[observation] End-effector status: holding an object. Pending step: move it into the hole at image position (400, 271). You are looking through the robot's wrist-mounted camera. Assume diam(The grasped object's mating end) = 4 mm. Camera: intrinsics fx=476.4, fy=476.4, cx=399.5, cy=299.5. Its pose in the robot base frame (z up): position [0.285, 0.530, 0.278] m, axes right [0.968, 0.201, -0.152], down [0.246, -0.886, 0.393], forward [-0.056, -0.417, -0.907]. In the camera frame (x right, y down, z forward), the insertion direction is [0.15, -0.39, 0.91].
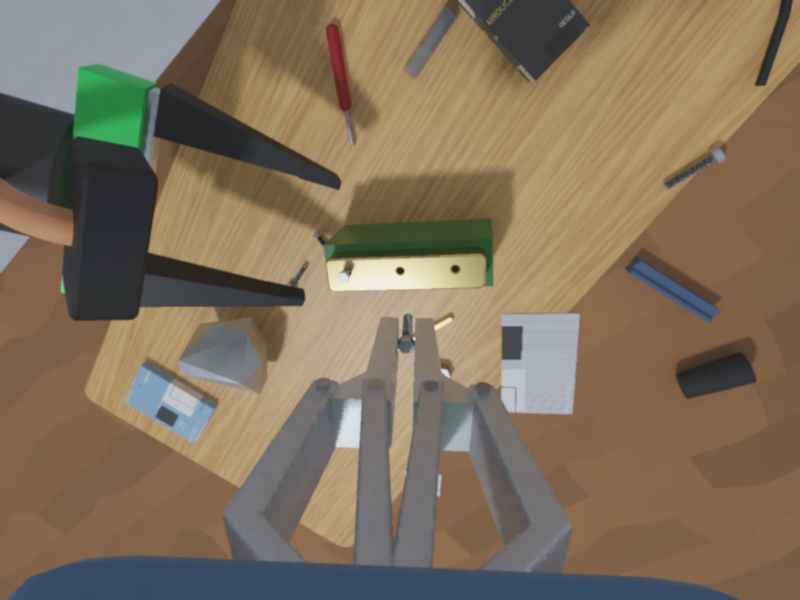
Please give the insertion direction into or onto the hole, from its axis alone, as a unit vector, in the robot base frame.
[0.00, 0.00, -1.00]

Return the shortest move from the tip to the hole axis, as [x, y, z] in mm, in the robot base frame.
[-13.5, -13.3, 0.0]

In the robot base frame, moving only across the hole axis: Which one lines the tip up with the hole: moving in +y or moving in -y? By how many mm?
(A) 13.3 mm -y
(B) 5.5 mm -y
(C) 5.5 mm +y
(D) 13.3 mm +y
A

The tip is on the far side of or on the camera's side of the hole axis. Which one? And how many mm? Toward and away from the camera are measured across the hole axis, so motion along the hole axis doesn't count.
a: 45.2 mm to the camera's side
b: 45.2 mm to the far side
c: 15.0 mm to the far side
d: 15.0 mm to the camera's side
d

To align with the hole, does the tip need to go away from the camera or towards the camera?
Away

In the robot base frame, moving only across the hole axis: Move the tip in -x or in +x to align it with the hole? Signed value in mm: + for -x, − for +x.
13.5

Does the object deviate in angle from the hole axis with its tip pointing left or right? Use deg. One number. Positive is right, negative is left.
-7

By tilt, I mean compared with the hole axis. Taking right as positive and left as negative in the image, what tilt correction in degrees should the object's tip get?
7°
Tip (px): [407, 317]
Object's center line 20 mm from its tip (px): [406, 343]
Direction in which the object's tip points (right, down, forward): [0.04, -0.46, 0.89]
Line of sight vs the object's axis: 29 deg
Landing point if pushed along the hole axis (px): [427, 255]
